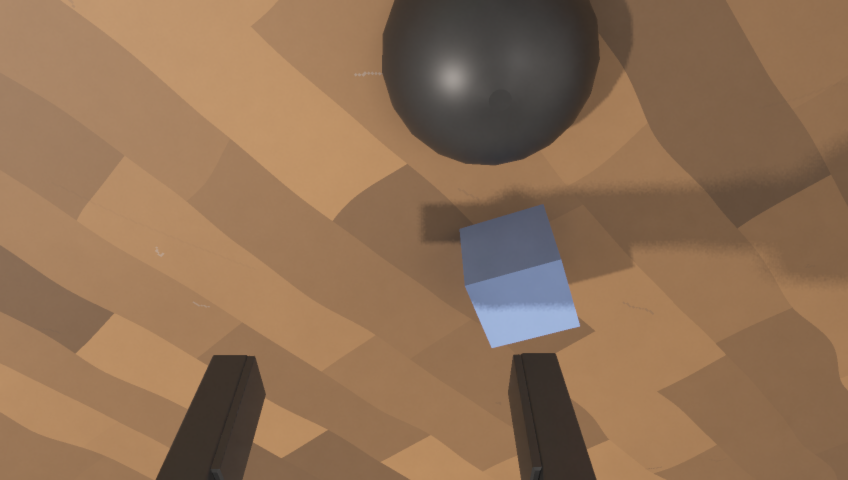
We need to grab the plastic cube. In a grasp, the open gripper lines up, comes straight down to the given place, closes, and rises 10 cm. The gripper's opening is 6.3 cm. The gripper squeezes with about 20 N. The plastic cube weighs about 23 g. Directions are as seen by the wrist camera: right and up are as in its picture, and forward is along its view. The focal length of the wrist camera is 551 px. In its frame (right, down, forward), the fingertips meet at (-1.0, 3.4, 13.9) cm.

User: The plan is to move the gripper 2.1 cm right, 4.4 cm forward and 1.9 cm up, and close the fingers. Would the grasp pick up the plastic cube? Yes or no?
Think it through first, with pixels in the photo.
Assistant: Open fingertips: (363, 286) and (552, 285)
Their height above the table: 1.8 cm
Way in: a finger hits the plastic cube at (567, 293).
Answer: No

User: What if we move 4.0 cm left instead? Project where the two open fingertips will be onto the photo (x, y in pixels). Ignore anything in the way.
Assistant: (103, 374) and (352, 373)

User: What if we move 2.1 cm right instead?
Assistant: (342, 374) and (591, 373)

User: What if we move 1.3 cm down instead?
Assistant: (261, 427) and (510, 425)

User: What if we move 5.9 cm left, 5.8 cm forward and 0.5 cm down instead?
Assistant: (143, 350) and (319, 348)
